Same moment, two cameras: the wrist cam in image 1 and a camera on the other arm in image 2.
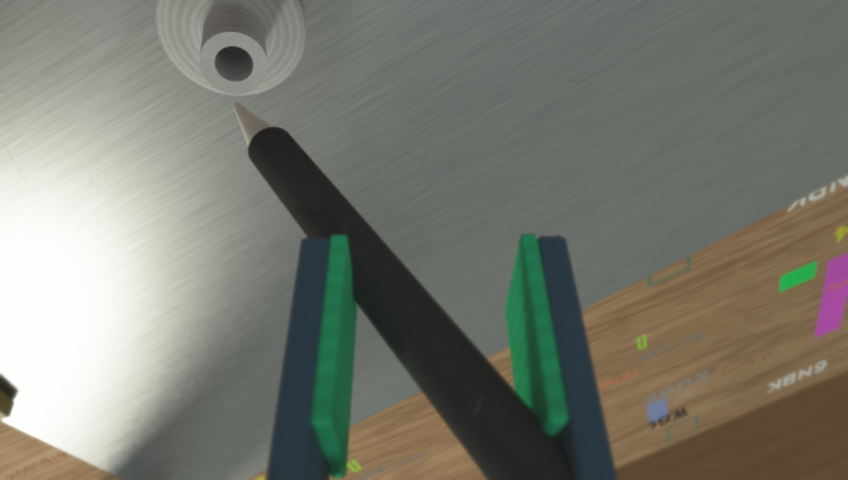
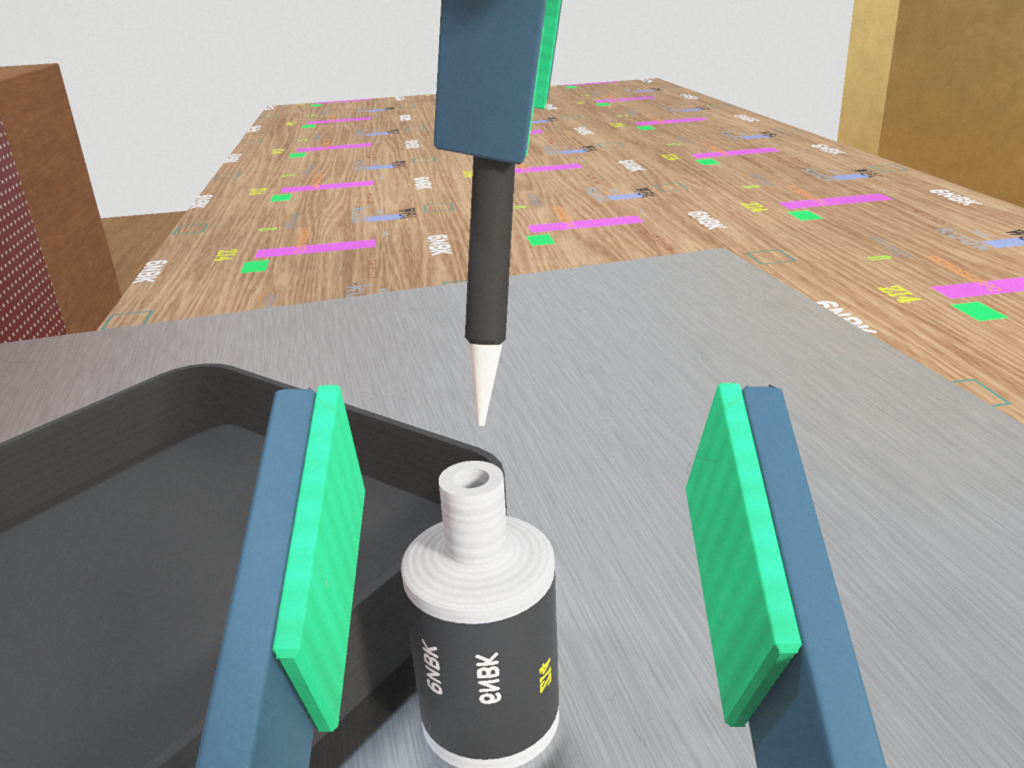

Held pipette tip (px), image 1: (236, 105)
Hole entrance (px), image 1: (234, 64)
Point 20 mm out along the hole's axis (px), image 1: (234, 111)
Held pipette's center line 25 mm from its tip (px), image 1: (292, 174)
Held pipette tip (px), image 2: (480, 425)
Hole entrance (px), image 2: (471, 478)
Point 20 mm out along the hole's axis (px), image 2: (463, 386)
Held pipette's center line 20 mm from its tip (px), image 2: (486, 318)
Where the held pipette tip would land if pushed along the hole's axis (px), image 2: (484, 479)
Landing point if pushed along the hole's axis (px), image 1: (236, 77)
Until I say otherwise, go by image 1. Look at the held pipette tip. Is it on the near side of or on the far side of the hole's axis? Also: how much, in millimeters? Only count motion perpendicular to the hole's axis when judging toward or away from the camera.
Far side, 2.8 mm
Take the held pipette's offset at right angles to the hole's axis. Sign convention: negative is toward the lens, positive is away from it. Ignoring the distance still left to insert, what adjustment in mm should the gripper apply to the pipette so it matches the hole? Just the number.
-2.8
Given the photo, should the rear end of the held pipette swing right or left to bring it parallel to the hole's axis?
Left
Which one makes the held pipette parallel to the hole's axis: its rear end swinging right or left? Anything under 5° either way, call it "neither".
Left
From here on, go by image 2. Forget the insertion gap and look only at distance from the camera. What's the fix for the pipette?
Move it away from the camera.
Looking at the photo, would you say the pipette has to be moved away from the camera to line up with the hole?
Yes
